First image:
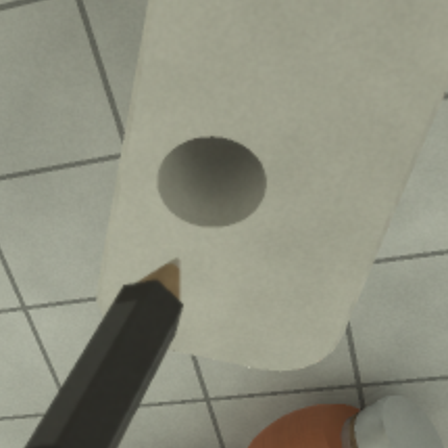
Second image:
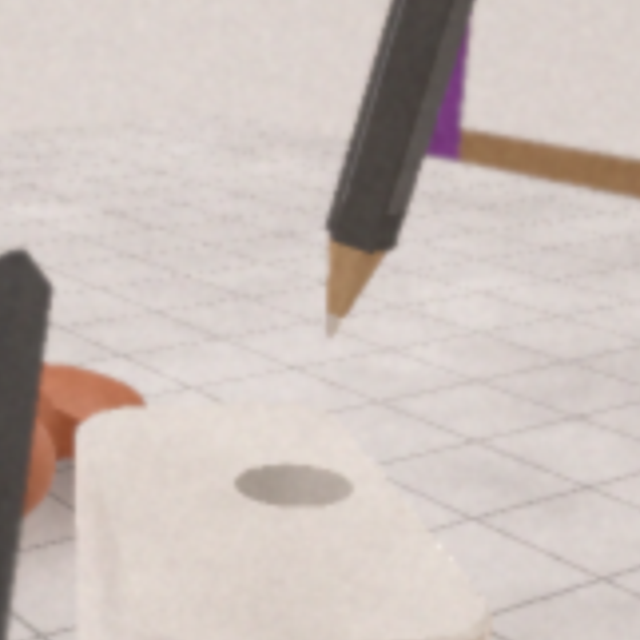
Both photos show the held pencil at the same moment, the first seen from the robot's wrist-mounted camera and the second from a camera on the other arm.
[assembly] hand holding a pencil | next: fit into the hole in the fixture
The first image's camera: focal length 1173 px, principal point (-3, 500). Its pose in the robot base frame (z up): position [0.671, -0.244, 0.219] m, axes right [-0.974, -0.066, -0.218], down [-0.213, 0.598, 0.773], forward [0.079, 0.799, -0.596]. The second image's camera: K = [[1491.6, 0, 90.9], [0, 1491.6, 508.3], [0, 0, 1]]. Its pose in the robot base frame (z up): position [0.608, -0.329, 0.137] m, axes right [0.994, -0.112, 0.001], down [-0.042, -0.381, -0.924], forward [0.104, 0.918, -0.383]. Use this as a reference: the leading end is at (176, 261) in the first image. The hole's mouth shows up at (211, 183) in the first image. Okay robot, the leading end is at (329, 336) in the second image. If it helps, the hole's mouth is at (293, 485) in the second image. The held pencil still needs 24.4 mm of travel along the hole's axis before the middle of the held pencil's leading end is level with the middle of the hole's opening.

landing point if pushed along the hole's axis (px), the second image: (319, 491)
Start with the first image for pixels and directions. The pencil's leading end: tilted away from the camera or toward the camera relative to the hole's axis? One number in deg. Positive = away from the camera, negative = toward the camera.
11
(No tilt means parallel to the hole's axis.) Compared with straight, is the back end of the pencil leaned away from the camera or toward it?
Toward the camera
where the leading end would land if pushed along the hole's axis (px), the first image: (195, 165)
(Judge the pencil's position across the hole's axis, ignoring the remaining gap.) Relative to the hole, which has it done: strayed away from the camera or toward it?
toward
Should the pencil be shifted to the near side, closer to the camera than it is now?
No
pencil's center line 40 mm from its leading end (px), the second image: (412, 65)
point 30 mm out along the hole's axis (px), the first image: (189, 304)
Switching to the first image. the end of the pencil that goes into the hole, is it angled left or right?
right
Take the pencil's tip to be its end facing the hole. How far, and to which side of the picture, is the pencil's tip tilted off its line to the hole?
9° to the right
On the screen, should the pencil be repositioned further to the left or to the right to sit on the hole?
It should be repositioned further to the right.
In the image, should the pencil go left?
No
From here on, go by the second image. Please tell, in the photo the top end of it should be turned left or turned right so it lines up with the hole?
left
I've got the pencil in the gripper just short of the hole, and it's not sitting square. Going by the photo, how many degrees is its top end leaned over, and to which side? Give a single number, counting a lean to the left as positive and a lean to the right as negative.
-12°
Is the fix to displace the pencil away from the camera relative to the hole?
Yes
